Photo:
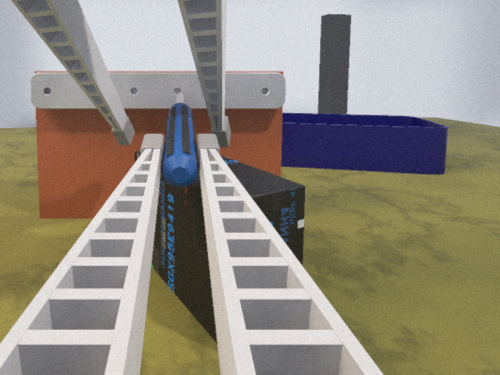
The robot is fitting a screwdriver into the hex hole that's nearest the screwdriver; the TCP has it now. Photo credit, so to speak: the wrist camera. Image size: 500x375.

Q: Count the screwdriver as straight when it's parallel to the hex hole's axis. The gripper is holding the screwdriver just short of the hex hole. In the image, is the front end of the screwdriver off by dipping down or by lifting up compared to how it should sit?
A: up

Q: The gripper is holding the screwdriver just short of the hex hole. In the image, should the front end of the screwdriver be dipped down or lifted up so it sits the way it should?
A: down

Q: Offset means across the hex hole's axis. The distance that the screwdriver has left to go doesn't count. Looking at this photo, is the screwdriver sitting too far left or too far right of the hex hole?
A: It's sitting too far right.

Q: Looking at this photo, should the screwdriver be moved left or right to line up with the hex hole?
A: It should be moved left.

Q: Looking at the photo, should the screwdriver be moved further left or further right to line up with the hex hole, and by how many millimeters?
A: Further left, 1.7 mm

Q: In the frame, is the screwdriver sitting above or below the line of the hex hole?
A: Below

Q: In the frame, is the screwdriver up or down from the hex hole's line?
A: It's down from the line in the frame.

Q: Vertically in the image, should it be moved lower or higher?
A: Higher
